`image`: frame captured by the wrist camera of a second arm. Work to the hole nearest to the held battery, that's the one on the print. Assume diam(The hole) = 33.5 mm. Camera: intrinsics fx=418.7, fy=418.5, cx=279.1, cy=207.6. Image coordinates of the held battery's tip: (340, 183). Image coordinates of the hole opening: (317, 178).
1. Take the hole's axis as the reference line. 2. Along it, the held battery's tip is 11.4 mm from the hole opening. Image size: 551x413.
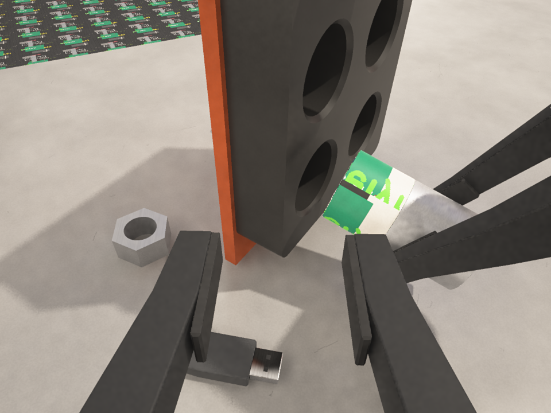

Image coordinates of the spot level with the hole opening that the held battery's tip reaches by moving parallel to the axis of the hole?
(318, 173)

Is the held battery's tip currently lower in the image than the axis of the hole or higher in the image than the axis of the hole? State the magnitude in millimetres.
Higher, 2.3 mm

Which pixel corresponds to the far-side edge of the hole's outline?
(327, 183)

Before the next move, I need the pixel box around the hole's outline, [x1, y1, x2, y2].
[297, 143, 335, 212]

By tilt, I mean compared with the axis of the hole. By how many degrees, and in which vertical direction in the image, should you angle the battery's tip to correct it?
6° down

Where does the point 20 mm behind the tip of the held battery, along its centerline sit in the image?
(381, 206)

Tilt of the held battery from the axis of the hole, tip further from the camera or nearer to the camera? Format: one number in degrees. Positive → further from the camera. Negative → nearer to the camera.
-14

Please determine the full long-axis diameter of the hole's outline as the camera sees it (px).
75 px

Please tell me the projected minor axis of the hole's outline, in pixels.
24 px

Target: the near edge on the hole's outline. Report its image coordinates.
(304, 173)
